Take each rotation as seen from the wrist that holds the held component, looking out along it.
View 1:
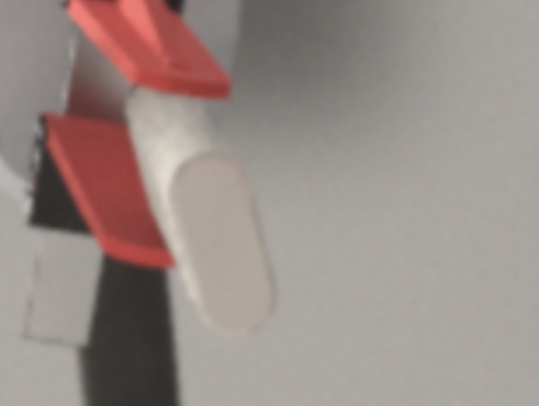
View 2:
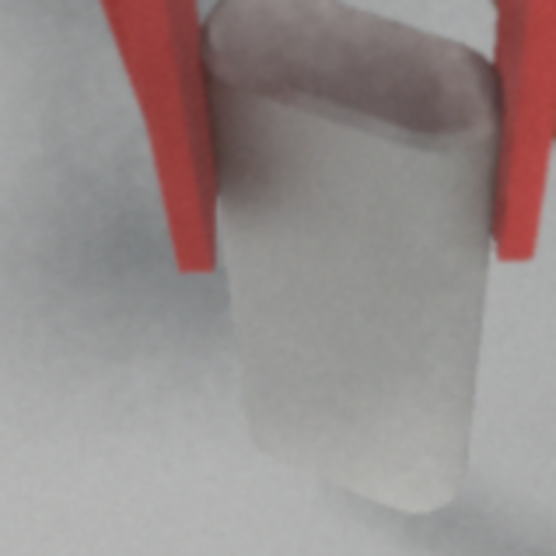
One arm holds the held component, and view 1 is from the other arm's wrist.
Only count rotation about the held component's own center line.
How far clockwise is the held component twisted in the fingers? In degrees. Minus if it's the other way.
26
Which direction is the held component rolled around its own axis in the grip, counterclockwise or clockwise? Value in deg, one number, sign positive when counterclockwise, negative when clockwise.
-26
